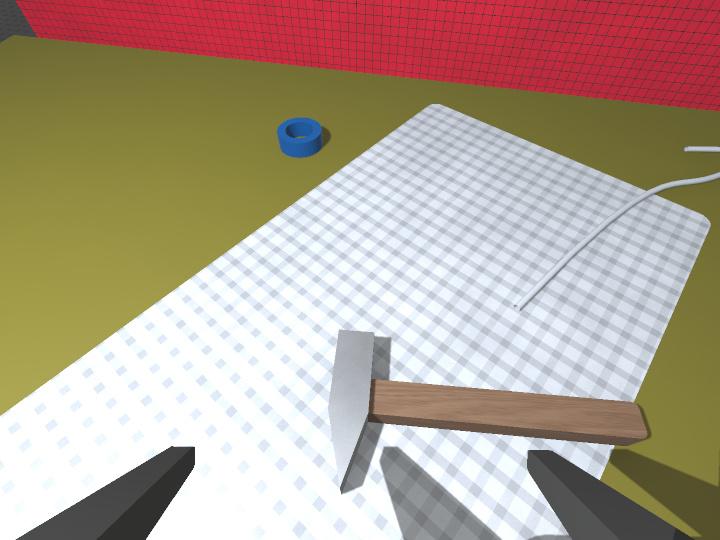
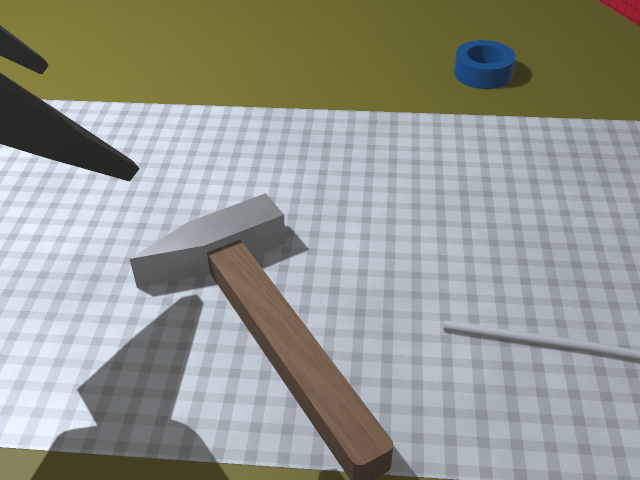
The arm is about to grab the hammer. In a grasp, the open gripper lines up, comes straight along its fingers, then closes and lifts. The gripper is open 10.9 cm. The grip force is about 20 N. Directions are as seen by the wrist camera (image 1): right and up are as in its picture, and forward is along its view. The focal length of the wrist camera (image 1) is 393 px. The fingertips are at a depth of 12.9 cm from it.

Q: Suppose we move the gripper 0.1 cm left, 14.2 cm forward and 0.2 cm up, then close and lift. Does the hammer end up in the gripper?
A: No

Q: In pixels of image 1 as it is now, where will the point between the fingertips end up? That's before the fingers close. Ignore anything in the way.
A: [358, 356]

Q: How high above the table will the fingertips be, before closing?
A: 2.8 cm

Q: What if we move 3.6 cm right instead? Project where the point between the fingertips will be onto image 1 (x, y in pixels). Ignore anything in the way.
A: [471, 457]

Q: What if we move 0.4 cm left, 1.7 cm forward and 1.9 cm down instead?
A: [350, 486]
